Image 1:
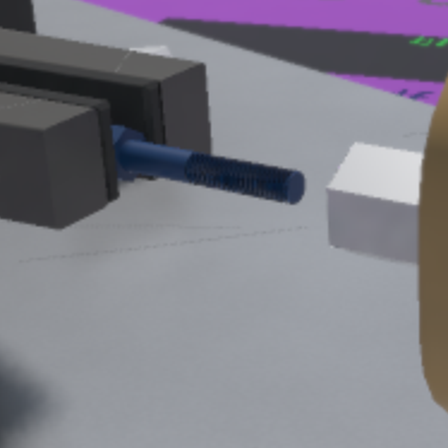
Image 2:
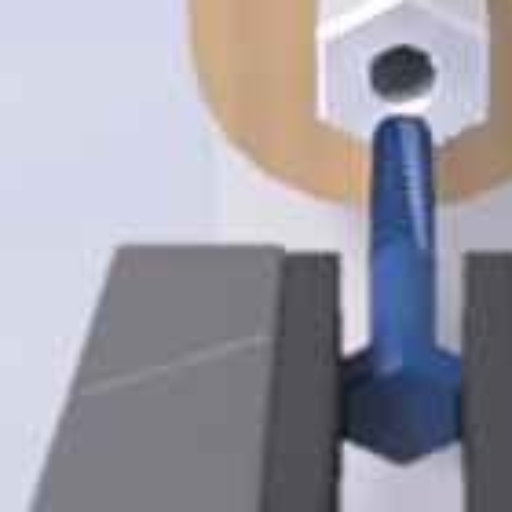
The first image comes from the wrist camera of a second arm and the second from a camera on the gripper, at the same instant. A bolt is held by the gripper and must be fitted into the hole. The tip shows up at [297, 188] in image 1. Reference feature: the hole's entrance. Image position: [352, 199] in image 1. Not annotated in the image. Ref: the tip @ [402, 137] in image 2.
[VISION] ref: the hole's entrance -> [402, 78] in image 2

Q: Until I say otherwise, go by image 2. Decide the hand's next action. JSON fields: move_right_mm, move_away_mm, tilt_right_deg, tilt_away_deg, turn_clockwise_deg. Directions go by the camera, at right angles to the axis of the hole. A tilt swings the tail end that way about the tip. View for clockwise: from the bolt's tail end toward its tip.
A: {"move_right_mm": 0.0, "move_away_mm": 0.0, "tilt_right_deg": 0, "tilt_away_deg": 0, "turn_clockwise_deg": 0}
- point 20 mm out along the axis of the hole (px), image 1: [167, 163]
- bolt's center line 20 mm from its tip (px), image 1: [119, 153]
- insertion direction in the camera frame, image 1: [0.82, 0.23, -0.53]
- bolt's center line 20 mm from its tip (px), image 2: [402, 402]
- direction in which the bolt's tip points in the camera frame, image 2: [0.00, -0.35, 0.94]
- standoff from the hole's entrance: 6 mm
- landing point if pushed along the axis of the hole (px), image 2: [402, 78]
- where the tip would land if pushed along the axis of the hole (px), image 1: [352, 198]
